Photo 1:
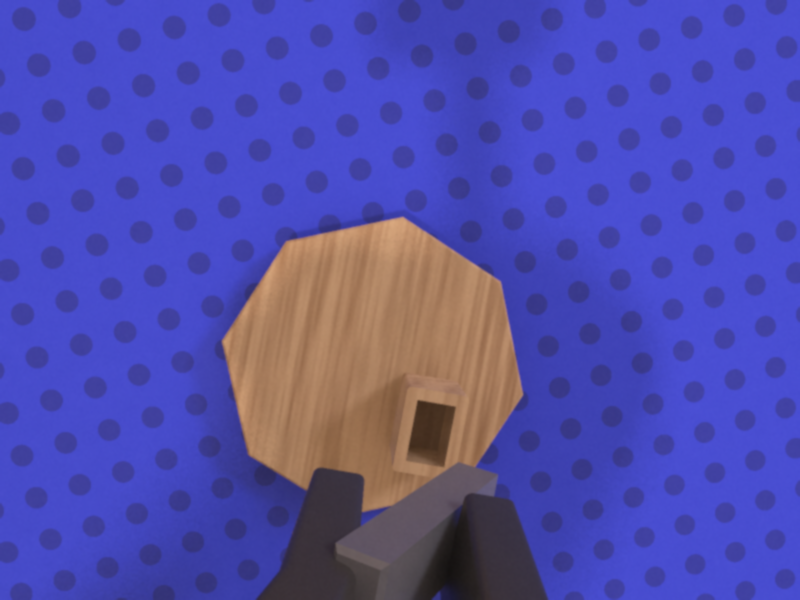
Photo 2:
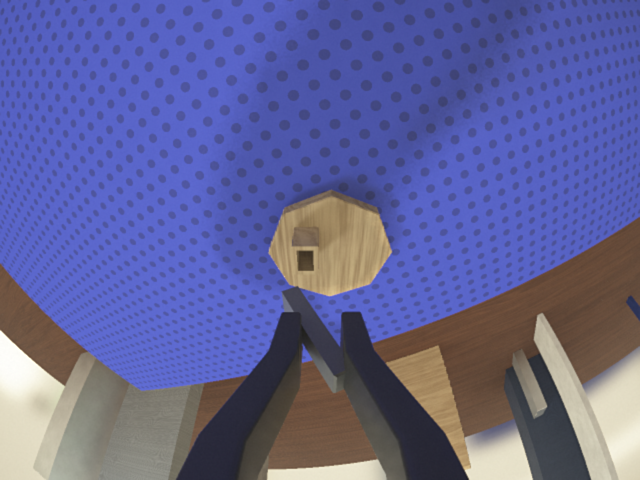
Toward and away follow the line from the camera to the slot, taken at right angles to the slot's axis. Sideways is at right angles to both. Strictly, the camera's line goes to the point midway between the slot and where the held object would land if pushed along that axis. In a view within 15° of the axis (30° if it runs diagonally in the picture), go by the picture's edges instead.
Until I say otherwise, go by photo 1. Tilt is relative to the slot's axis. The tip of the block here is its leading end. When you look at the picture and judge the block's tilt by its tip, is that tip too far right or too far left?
The tip is too far right.
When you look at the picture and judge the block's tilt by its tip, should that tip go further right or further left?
The tip should go further left.
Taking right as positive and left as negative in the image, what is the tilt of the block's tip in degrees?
24°
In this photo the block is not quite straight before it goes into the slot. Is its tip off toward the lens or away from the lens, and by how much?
Away from the lens, 13°
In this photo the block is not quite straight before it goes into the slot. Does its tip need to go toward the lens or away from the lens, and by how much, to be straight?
Toward the lens, 13°
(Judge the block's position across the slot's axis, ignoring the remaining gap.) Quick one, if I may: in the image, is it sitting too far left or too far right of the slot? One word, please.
right
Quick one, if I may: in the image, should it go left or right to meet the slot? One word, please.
left
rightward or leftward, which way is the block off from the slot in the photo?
rightward
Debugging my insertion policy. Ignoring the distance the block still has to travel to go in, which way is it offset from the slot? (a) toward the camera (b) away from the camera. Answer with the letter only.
b
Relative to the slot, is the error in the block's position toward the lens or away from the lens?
Away from the lens
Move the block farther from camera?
No
